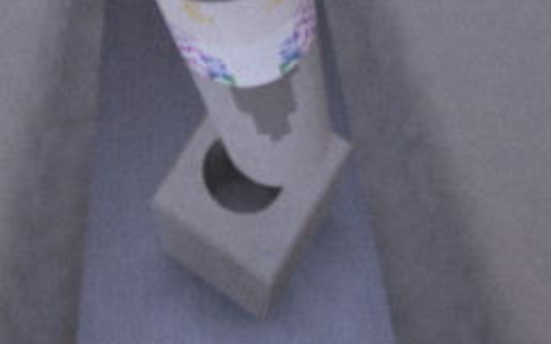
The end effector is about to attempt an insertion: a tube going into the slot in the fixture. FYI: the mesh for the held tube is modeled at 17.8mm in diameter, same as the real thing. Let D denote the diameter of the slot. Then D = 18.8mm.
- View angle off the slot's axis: 13°
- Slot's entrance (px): [243, 171]
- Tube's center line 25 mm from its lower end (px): [264, 90]
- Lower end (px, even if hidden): [277, 133]
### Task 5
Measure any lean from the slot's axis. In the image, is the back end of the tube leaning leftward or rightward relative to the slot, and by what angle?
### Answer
Leftward, 6°
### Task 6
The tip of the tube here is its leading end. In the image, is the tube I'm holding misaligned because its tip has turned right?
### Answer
Yes
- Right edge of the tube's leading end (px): [325, 130]
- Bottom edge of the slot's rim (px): [246, 214]
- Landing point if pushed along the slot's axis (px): [268, 216]
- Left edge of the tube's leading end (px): [229, 136]
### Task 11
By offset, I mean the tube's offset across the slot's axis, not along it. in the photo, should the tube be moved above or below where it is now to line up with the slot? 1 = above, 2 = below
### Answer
1
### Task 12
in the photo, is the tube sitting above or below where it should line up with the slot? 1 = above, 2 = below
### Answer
2
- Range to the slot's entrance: 26.8 cm
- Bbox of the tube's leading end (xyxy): [230, 87, 325, 182]
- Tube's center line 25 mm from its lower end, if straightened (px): [281, 89]
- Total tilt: 6°
